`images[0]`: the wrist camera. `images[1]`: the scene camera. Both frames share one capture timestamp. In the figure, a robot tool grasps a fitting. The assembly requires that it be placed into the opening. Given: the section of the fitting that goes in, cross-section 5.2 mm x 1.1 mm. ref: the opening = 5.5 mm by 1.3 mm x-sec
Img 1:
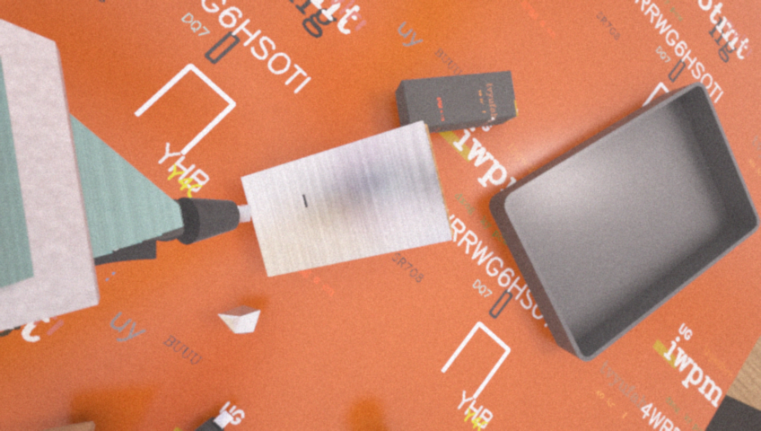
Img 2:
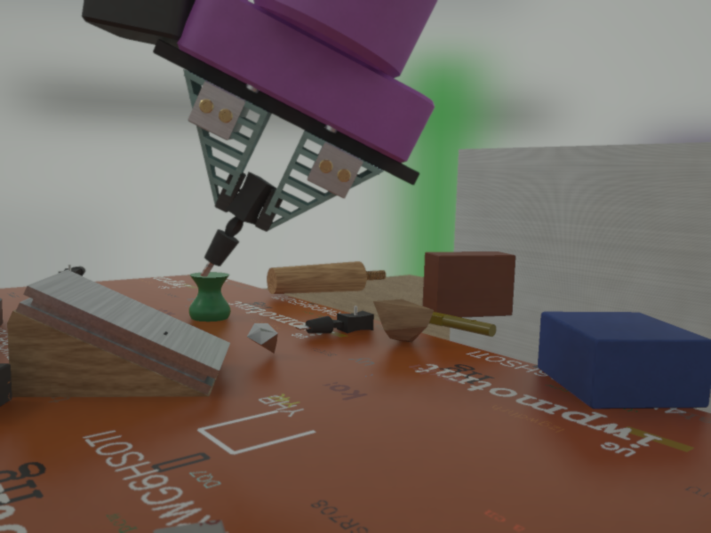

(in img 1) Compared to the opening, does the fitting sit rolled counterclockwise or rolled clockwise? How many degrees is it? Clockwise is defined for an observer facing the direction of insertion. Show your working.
Across its tip, its midline runs from [249, 220] to [250, 204]
Matched to the opening, that would run from [251, 220] to [247, 204]
So it's rolled about 22° clockwise
=> clockwise, 22°
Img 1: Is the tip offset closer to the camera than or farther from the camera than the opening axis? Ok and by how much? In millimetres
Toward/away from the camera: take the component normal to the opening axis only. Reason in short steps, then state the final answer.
Img 1: tip at [249, 212], opening at [304, 200]
Img 2: tip at [203, 275], opening at [165, 333]
Let g be the gap along the axis, d the offset away from img 1's camera, and s the offset downward in img 1
s ≈ 1.2 mm
In img 1 it looks 17.3 mm out along the axis: 0.48 g + 0.88 d - 0.01 s = 17.3
In img 2 it looks 28.0 mm out along the axis: 0.96 g - 0.05 d + 0.28 s = 28.0
Solving: g = 29.0 mm, d = 3.8 mm
=> farther, 3.8 mm
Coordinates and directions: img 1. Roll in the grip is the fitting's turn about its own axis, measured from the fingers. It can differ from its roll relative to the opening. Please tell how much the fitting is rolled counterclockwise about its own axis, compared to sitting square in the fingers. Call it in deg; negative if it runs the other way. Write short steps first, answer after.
Across its tip, its midline runs from [249, 220] to [250, 204]
Square in the fingers, that would run from [251, 220] to [247, 204]
So it's rolled about 22° clockwise
=> -22
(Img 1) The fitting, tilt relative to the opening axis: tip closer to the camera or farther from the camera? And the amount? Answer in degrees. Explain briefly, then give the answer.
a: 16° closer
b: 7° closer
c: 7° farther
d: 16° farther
Tip at [249, 212]
20 mm back along its center line: [186, 221]
If it were straight, that would be at [193, 222]
The difference has a component of 7.5 px farther from the camera
At about 3.25 px/mm, that's 7.5 / 3.25 = 2.3 mm
Its rear end leans asin(2.3 / 20) = 7° that way, so its tip points closer to the camera
=> b
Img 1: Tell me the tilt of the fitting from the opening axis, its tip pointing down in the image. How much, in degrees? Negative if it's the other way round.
2
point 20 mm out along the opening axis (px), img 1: [276, 205]
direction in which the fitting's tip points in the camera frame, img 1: [0.34, -0.08, 0.94]
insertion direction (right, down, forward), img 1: [0.23, -0.10, 0.97]
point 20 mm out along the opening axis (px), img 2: [185, 291]
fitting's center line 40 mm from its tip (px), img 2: [253, 196]
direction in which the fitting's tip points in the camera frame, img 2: [-0.54, 0.83, 0.10]
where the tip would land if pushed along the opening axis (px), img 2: [174, 336]
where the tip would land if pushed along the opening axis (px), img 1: [297, 204]
